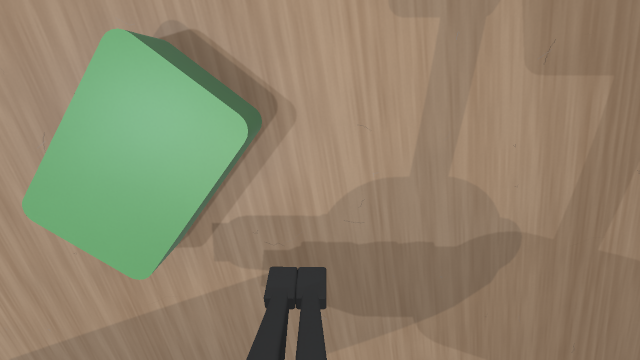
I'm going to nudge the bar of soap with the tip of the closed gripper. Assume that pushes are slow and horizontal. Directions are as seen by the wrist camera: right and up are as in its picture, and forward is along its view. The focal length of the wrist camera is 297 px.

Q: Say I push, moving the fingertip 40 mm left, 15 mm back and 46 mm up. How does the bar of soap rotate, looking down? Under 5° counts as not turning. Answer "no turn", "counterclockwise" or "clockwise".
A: counterclockwise

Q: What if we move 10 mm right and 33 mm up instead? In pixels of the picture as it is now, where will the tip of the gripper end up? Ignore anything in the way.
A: [323, 191]

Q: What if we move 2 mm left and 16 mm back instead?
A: [288, 285]
